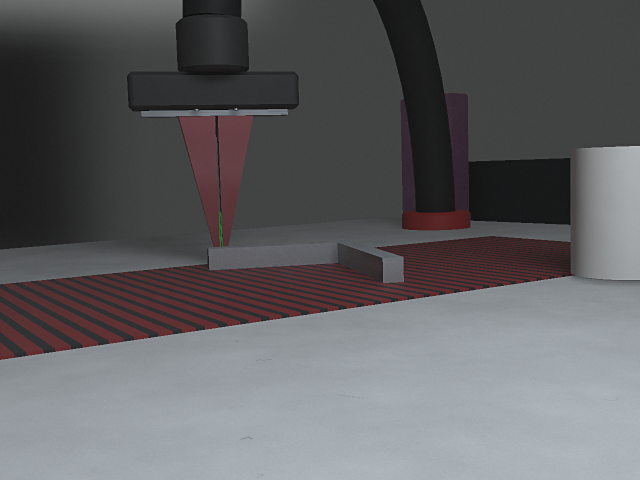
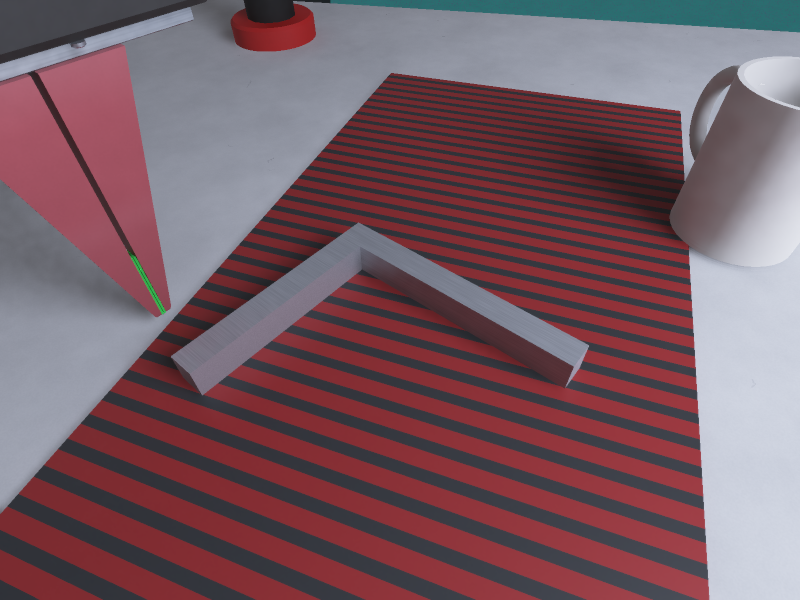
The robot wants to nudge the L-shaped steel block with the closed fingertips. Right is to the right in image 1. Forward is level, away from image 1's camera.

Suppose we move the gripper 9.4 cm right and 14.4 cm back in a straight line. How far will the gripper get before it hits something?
About 4.2 cm
